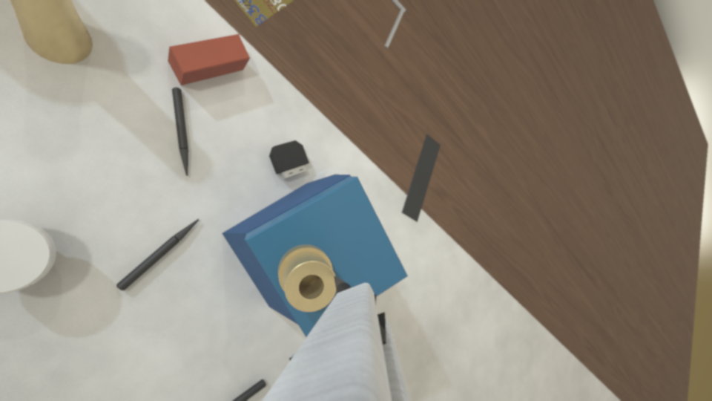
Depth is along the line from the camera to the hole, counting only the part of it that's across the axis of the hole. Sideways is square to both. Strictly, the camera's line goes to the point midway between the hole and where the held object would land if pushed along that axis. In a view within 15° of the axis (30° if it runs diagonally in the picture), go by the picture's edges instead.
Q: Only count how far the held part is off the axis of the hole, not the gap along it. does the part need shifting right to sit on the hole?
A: no

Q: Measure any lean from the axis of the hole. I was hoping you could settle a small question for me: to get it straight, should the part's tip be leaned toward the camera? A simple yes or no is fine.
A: Yes
